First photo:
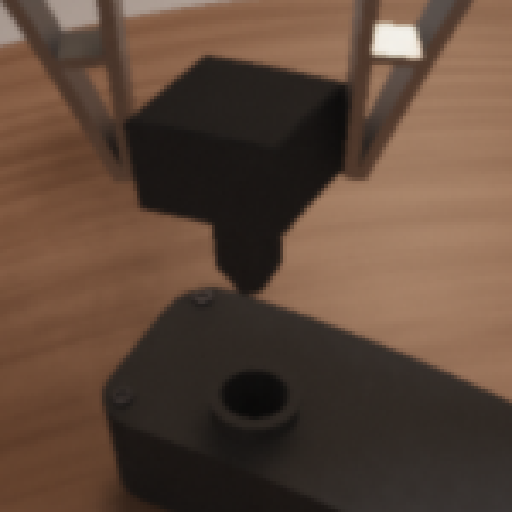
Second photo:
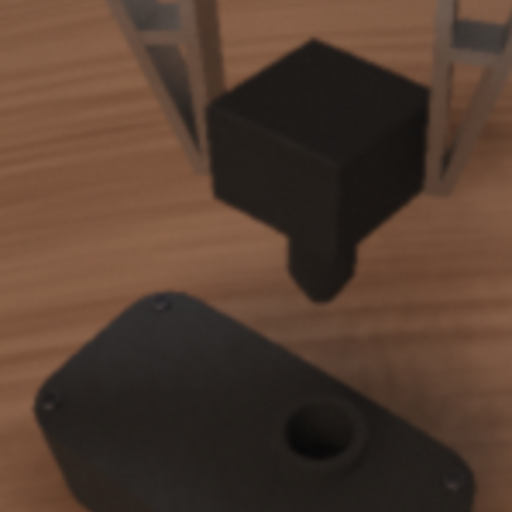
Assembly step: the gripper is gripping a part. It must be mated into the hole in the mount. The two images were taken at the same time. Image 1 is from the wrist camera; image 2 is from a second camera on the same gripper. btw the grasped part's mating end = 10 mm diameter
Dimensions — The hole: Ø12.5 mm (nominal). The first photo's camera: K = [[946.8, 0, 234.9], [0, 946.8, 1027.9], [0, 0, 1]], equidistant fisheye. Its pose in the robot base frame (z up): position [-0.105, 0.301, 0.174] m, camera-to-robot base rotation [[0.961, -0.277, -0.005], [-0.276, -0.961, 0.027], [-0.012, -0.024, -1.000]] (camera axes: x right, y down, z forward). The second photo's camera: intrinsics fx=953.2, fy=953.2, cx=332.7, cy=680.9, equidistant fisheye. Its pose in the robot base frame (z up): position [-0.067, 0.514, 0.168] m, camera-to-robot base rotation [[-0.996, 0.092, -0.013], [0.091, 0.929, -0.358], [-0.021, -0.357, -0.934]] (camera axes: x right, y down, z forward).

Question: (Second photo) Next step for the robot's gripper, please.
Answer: Swing the part's top 2° left, pivoting on its leading end. Shift the part 1.5 mm left and 2.8 mm toward the camera. Then guide it straight in.
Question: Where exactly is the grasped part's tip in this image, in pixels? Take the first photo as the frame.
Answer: (250, 286)
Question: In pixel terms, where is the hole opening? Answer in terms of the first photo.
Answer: (254, 394)
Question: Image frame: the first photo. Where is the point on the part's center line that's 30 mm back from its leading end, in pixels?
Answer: (240, 138)
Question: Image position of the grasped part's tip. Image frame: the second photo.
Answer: (321, 293)
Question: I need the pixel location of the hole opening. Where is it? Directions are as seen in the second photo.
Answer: (319, 431)
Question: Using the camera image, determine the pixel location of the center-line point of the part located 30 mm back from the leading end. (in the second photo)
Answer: (324, 139)
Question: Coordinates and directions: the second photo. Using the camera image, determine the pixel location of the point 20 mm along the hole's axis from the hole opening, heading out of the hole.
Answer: (315, 357)
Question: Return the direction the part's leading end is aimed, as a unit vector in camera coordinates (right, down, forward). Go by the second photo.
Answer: [-0.02, 0.33, 0.94]
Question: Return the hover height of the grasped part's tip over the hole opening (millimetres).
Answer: 31.8 mm
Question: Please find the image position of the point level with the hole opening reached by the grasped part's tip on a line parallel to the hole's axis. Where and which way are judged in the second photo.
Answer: (326, 418)
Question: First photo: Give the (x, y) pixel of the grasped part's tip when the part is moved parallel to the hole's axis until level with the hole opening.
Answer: (250, 406)
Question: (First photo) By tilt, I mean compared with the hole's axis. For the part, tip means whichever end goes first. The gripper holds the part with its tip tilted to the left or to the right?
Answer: The tip is tilted to the right.
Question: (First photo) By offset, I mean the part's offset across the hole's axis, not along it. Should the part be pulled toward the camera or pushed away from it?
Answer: pushed
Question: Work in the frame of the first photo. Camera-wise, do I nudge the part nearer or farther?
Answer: farther
